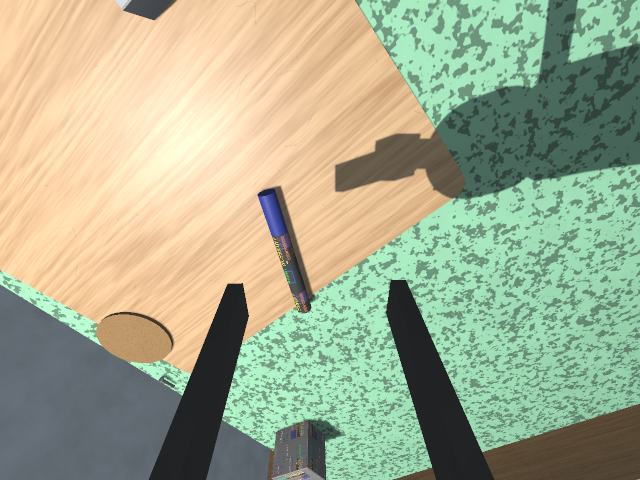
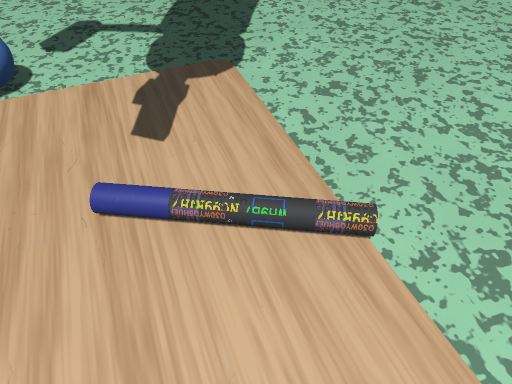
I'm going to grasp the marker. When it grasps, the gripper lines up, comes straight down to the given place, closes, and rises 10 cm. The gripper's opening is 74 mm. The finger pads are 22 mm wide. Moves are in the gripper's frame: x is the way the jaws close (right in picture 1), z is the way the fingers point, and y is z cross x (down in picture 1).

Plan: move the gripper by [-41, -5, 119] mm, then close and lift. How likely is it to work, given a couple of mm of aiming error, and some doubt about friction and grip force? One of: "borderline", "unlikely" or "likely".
unlikely
